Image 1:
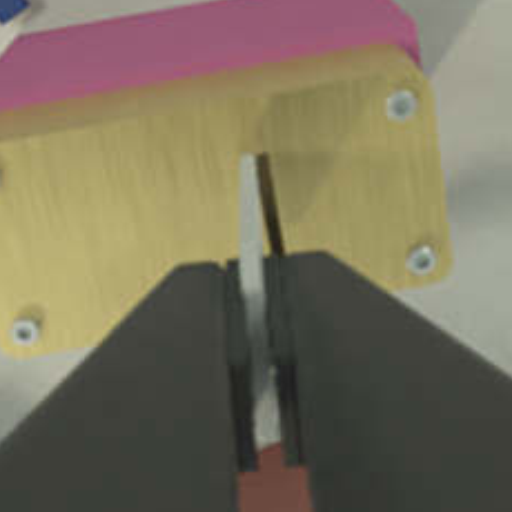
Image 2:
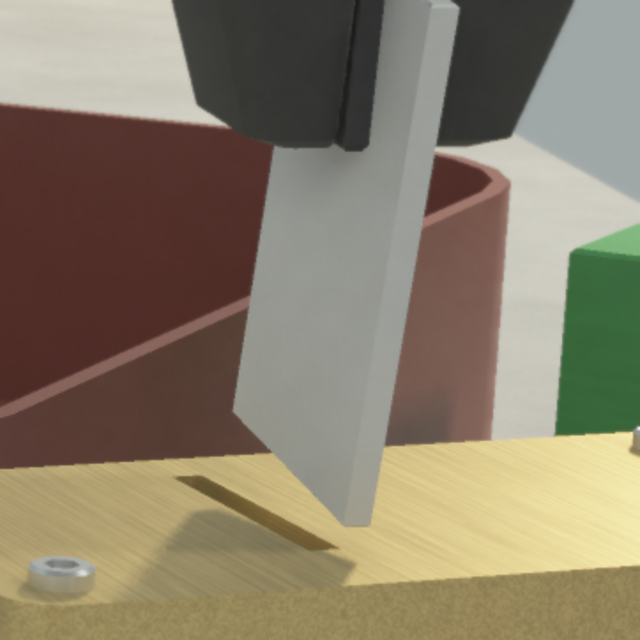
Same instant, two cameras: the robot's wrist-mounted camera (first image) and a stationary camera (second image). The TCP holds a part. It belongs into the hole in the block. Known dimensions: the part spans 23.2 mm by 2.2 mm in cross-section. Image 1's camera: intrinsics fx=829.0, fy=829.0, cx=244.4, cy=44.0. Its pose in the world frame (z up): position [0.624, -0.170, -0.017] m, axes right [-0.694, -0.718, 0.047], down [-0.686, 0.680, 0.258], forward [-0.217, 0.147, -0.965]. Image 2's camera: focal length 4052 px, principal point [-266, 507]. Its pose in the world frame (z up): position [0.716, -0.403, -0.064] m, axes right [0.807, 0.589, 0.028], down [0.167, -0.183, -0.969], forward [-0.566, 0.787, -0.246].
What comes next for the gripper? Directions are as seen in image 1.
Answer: Tilt the part's rear end 9° away from the camera, pivoting on its tip. Roll it 5° counterclockwise, as seen from its rear end. Move the part 3.0 mm right and 1.3 mm away from the camera. Then push it straight in.
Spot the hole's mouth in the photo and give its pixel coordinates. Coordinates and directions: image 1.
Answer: [271, 219]
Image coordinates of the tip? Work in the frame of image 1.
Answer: [253, 225]
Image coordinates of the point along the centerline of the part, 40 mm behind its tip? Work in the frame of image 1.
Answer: [257, 342]
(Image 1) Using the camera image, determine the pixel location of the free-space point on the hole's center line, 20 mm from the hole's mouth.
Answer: [282, 284]
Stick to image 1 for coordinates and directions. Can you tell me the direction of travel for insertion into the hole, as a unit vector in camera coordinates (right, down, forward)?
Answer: [-0.05, -0.26, 0.97]
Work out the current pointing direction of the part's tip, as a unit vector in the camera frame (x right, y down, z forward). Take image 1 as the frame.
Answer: [0.00, -0.11, 0.99]
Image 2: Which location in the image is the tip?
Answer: [298, 469]
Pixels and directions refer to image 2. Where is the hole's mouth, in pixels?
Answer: [253, 511]
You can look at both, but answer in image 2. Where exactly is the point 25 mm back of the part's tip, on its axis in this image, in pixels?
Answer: [349, 160]
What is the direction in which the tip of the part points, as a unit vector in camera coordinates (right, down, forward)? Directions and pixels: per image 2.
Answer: [-0.10, 0.92, 0.38]
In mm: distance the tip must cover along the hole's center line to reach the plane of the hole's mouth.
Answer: 3.6 mm
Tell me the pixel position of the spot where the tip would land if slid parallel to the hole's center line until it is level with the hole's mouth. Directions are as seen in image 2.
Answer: [296, 513]
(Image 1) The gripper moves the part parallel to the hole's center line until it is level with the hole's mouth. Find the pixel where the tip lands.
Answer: [252, 215]
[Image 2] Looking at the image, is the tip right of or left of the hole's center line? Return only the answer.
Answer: Right
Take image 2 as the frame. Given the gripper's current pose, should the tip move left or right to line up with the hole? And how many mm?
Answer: Left, 3.3 mm
